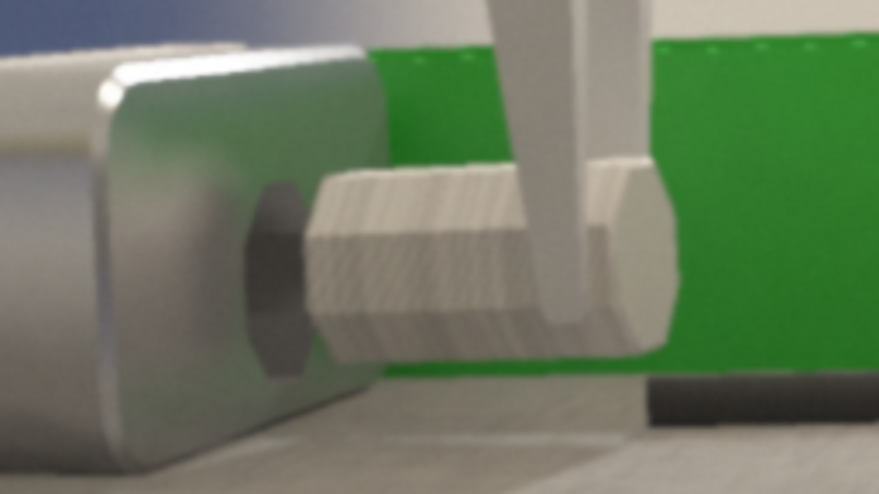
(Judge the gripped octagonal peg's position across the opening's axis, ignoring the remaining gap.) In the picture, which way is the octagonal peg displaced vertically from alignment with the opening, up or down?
Up
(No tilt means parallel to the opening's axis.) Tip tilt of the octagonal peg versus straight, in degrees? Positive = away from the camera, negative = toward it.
+3°
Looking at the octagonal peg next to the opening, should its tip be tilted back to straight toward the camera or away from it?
Its tip should be tilted back toward the camera.
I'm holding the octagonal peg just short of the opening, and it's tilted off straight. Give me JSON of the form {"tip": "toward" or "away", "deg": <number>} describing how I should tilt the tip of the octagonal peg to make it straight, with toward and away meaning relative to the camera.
{"tip": "toward", "deg": 3}
